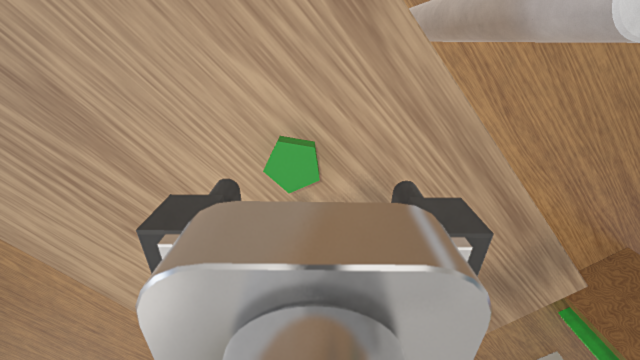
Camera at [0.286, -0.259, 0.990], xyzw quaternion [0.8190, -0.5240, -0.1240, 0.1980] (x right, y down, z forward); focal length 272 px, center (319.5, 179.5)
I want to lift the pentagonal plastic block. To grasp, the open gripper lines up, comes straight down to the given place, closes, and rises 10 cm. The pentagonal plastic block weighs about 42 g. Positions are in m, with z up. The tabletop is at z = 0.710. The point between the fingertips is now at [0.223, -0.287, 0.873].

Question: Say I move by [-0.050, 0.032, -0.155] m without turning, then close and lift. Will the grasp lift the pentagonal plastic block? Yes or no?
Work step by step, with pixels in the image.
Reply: Open fingertips: [235, 148] and [306, 149]
Their height above the table: 0.008 m
Way in: a finger hits the pentagonal plastic block at [306, 147].
Answer: No
